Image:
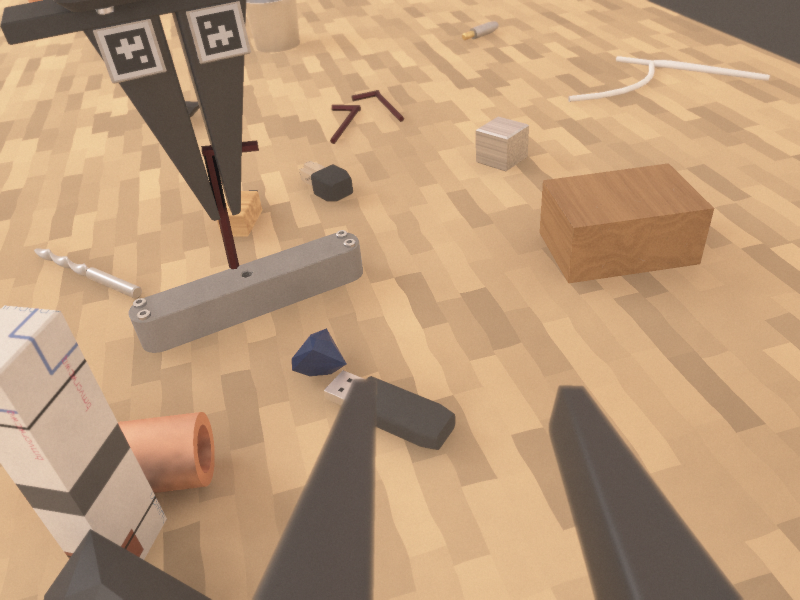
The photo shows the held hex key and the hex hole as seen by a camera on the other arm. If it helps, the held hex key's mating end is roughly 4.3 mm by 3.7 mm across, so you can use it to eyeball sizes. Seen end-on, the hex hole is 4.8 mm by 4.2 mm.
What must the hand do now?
Swing the held hex key's rear end 3° left, pivoting on its tip. Roll it 17° counterclockwise, as seen from its rear end. Move the held hex key 4.2 mm right and 5.0 mm away from the camera. Then slide it straight in.
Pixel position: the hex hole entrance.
(246,273)
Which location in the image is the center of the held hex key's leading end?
(234,267)
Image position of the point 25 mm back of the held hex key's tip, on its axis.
(222,214)
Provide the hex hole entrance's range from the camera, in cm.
29.2 cm
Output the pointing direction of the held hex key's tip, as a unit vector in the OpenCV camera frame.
[0.03, 0.79, 0.61]
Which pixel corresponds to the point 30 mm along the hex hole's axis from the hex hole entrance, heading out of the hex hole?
(230,213)
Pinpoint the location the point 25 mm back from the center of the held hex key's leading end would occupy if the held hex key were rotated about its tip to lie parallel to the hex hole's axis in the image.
(219,215)
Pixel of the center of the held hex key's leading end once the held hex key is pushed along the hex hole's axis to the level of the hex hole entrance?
(238,282)
